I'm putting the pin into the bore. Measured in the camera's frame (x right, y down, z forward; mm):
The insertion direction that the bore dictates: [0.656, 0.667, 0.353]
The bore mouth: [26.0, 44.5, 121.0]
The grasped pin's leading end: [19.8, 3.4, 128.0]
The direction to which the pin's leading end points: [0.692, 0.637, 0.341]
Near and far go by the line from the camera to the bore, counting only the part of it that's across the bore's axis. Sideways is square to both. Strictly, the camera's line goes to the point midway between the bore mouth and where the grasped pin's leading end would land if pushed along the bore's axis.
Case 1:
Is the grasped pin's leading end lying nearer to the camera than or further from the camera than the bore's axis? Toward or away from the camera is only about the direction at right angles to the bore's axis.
Further
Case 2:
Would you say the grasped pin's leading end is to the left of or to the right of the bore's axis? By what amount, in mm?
24 mm right
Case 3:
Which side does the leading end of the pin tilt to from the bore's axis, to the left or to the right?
Right
